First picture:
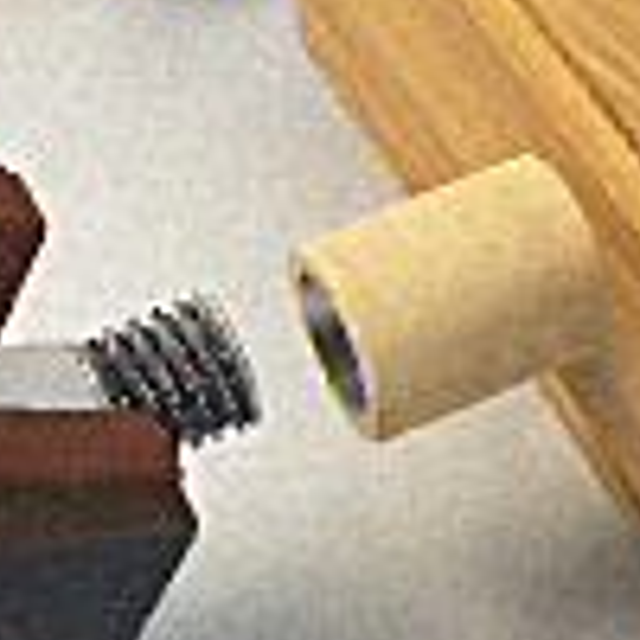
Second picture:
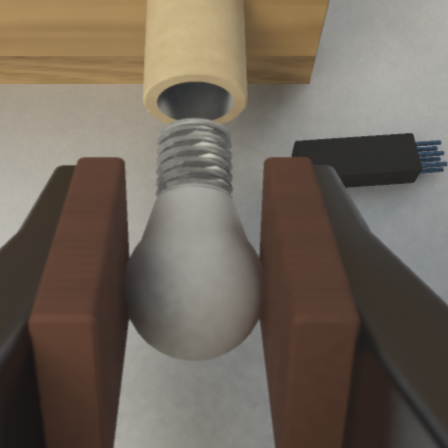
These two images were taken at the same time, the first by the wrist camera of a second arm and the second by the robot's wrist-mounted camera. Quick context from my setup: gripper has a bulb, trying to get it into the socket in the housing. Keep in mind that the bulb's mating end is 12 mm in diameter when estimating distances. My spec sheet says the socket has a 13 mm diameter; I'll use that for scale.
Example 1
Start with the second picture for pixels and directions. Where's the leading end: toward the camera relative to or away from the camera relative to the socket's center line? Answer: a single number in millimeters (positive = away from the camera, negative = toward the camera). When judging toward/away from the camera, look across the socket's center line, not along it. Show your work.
The second picture: leading end at [194, 135], socket at [195, 102]
The first picture: leading end at [233, 356], socket at [332, 347]
Let g be the gap along the axis, d the offset away from the second picture's camera, and s the offset to the right in the second picture
s ≈ -0.1 mm
In the second picture it looks 5.3 mm out along the axis: 0.84 g + 0.54 d = 5.3
In the first picture it looks -2.3 mm across the axis (down is positive): 0.61 d + 0.79 s = -2.3
Solving: g = 8.7 mm, d = -3.6 mm
Answer: -3.6
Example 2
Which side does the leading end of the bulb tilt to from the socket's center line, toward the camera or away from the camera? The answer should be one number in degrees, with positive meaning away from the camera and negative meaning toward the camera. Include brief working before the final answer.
Leading end at [194, 135]
30 mm back along its center line: [194, 322]
If it were straight, that would be at [194, 322]
The difference has a component of 0.0 px away from the camera
At about 2.0 px/mm, that's 0.0 / 2.0 = 0.0 mm
Its rear end leans asin(0.0 / 30) = 0° that way
Answer: 0
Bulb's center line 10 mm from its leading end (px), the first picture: [117, 403]
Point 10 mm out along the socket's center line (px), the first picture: [222, 392]
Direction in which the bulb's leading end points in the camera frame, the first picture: [0.88, -0.41, 0.26]
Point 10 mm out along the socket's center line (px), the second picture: [195, 154]
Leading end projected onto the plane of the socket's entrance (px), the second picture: [194, 91]
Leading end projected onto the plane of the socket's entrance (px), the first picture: [328, 318]
